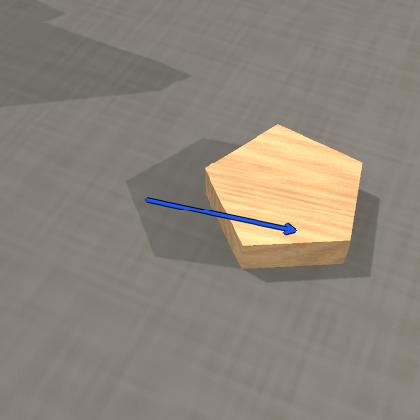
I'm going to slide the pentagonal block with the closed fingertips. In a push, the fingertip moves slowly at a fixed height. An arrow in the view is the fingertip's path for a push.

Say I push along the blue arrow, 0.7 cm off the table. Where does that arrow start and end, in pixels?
From (147, 199) to (293, 230)

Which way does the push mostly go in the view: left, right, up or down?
right

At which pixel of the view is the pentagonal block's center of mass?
(285, 198)

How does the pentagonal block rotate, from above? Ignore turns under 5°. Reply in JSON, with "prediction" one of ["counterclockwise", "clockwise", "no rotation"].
{"prediction": "counterclockwise"}
